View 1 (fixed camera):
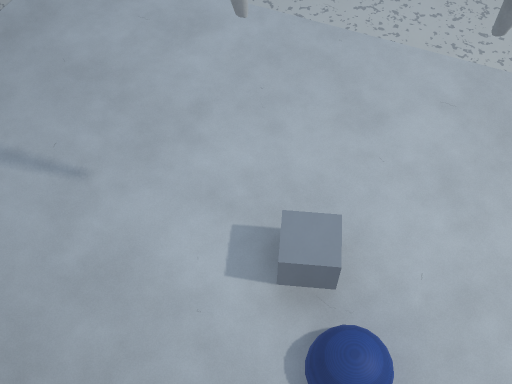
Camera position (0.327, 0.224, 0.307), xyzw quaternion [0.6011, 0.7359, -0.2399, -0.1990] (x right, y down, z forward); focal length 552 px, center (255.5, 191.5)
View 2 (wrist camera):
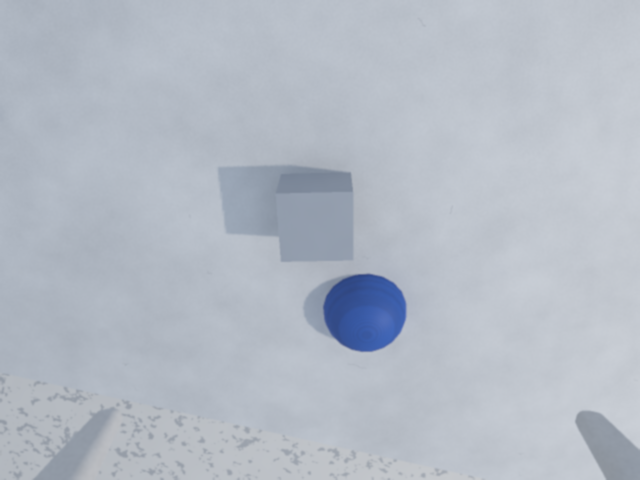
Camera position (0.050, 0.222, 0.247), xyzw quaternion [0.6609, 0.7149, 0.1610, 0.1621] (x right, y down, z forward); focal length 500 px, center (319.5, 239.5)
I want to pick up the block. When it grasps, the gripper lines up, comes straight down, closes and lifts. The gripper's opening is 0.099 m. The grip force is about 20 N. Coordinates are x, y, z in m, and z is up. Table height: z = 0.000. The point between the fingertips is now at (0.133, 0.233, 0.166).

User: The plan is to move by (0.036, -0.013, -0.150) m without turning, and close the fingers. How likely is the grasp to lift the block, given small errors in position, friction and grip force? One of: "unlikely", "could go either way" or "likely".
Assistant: could go either way

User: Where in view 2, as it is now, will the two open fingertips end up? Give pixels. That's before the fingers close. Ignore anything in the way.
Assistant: (210, 246) and (401, 246)

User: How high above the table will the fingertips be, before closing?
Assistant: 0.016 m

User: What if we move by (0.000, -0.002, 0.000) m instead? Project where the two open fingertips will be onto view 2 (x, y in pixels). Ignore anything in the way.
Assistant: (111, 414) and (565, 417)

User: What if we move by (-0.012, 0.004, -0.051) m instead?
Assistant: (194, 257) and (526, 256)

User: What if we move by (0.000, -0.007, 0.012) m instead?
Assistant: (63, 457) and (564, 460)
